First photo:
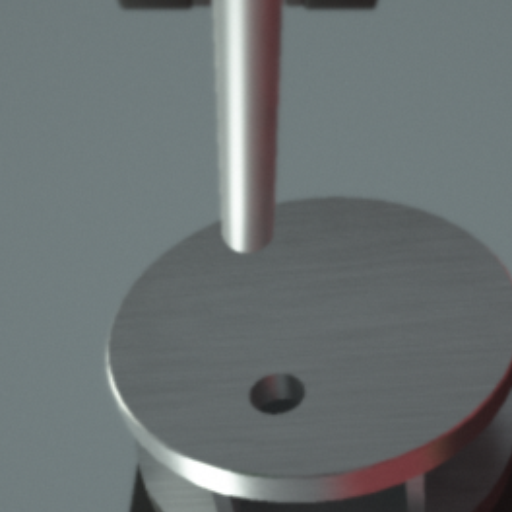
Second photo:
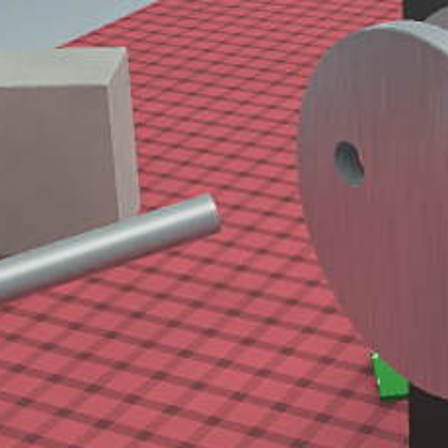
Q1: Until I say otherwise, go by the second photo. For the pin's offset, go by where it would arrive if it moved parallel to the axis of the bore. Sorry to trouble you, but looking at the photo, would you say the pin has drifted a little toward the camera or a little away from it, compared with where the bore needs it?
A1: toward
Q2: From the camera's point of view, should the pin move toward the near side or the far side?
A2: Toward the far side.
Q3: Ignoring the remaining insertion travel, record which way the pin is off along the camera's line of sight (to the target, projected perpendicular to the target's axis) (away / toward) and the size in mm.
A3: Toward, 1.3 mm
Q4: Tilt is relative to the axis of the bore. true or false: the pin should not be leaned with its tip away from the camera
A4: false
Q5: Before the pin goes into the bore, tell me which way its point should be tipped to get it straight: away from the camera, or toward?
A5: Away
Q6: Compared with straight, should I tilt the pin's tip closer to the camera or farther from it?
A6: Farther from the camera.
